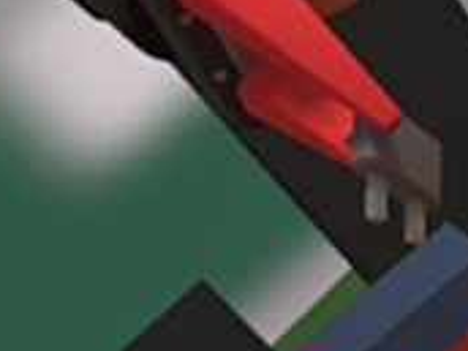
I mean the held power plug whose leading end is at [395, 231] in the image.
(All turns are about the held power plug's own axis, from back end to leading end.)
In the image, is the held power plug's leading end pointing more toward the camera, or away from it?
Toward
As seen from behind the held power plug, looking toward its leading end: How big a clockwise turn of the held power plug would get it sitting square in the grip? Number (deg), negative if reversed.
-29
